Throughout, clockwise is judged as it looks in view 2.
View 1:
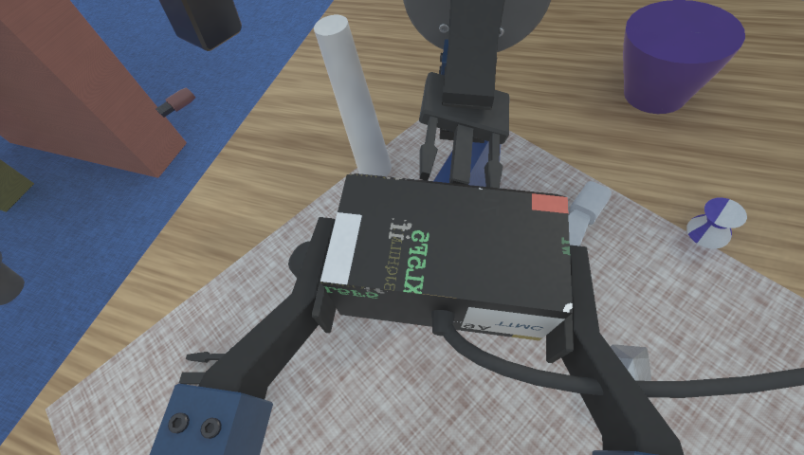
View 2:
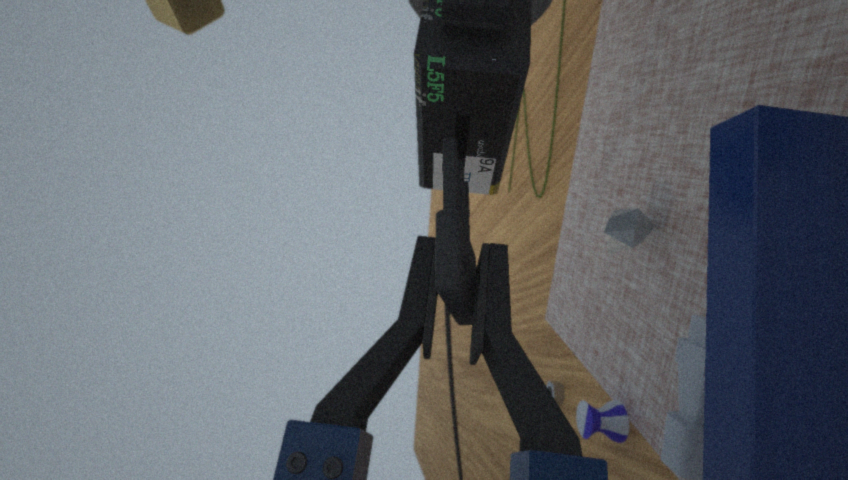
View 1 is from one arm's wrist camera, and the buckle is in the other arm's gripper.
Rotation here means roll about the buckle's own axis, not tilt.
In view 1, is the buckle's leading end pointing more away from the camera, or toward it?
Toward

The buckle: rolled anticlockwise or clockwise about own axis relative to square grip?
Anticlockwise
